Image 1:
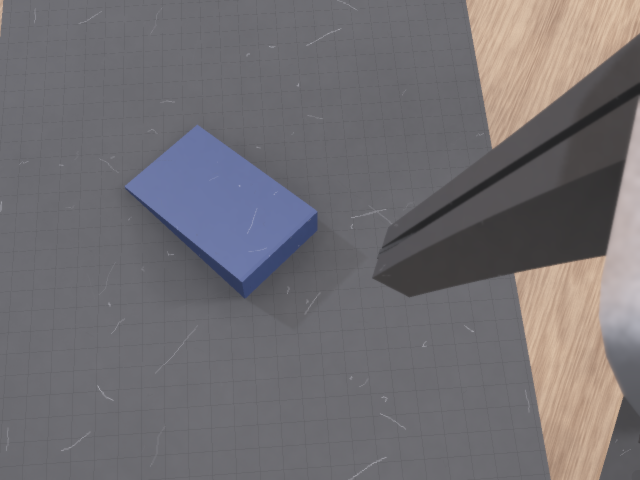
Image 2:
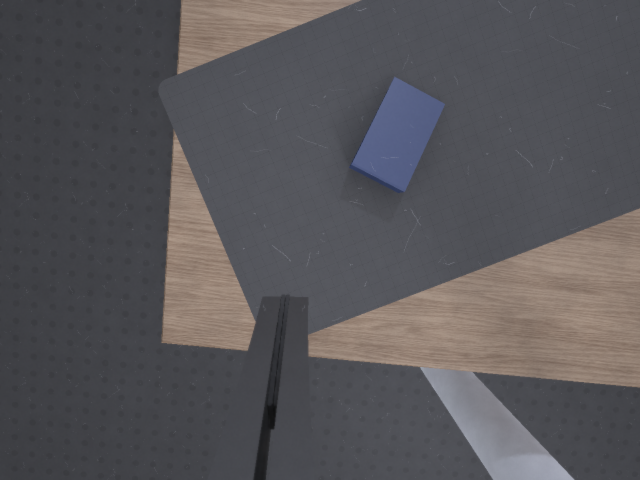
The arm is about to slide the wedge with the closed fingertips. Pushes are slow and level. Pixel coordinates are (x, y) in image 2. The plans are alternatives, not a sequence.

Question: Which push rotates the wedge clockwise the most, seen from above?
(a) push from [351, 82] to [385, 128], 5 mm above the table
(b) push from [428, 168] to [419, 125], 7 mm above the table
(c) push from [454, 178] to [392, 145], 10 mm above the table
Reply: (a)

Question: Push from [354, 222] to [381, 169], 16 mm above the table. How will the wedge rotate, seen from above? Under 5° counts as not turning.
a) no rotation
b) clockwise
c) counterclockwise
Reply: a
